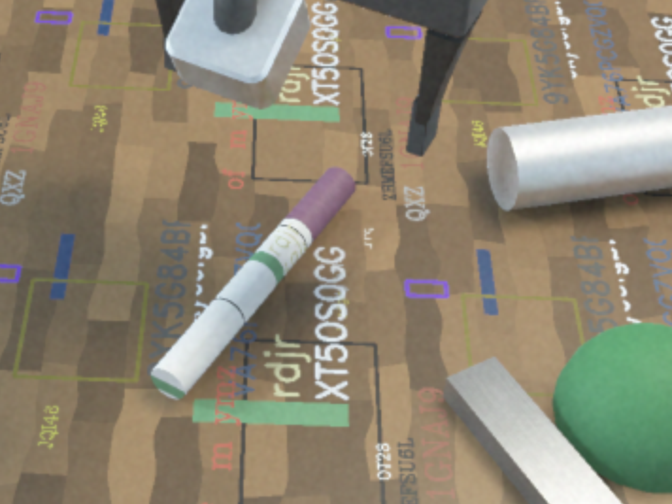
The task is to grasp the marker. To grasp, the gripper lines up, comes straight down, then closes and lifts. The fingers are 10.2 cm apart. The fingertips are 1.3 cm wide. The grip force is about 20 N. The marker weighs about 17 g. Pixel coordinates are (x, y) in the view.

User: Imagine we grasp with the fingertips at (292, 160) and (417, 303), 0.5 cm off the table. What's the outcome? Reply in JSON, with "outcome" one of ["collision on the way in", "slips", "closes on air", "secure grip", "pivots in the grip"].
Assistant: {"outcome": "secure grip"}
